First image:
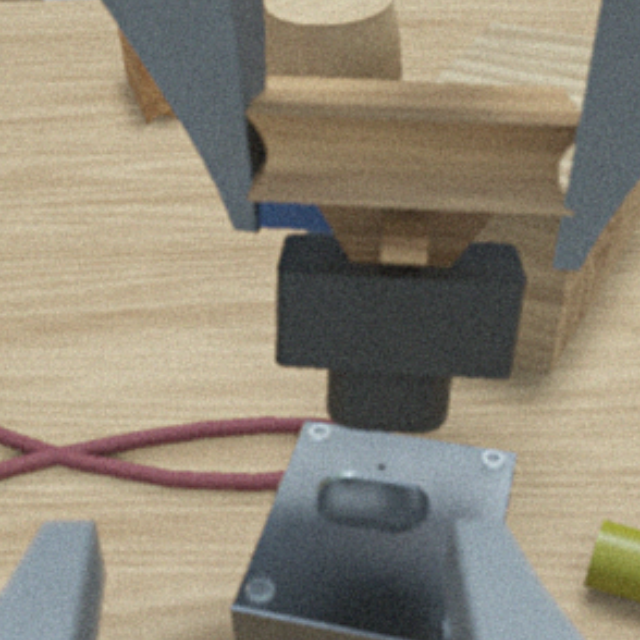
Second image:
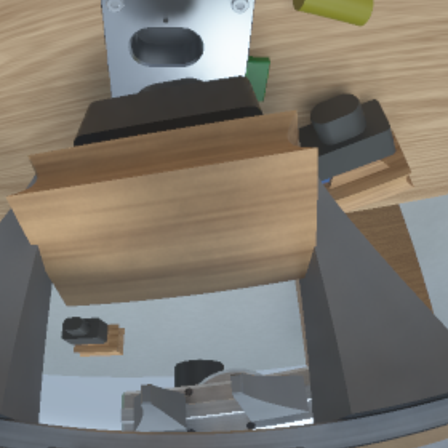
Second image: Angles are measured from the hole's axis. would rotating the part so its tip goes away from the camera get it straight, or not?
no
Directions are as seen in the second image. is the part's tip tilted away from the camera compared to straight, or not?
yes
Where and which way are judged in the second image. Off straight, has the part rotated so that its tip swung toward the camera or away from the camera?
Away from the camera
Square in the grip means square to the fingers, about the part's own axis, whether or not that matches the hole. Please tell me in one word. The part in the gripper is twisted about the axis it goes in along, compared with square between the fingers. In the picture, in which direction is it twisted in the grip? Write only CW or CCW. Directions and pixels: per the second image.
CCW
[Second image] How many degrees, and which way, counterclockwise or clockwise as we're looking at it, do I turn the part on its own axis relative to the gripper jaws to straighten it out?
11 degrees clockwise
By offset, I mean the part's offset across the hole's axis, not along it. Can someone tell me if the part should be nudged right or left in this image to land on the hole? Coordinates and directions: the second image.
It should be nudged left.
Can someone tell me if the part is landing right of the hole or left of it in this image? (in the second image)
It's landing right of it.
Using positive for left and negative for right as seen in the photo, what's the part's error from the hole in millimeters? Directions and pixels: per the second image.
-3.6 mm
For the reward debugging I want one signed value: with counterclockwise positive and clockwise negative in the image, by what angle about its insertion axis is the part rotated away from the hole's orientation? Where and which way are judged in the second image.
11°
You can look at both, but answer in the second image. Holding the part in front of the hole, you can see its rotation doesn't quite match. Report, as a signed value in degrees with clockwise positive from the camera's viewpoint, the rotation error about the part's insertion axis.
-11 degrees
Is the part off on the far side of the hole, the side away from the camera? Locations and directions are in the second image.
Yes
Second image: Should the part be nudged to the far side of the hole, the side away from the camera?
No
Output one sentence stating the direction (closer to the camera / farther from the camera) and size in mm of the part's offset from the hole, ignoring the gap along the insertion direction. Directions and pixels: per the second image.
The part is 1.9 mm farther from the camera.
